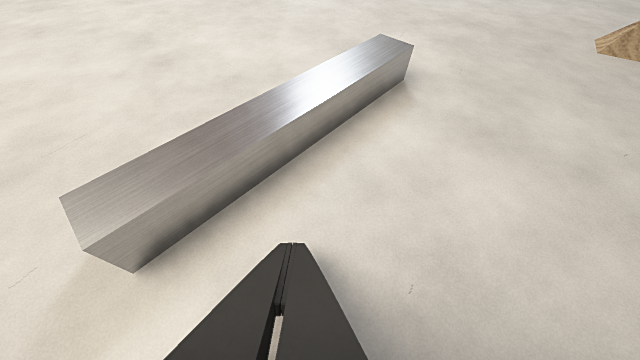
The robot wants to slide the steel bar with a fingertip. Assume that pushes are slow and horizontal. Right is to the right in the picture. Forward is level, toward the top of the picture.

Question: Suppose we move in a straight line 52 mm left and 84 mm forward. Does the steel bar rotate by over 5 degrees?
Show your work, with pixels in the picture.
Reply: The push goes from (292, 246) to (218, 114).
In the picture, it goes mostly up.
The center of mass is at (294, 116).
The push's line passes left of the center of mass.
Pushing up, left of the center of mass, turns it clockwise.
Answer: Yes

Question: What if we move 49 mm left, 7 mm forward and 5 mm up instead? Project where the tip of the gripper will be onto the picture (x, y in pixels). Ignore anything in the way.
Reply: (171, 225)

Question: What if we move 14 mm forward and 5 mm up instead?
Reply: (294, 209)
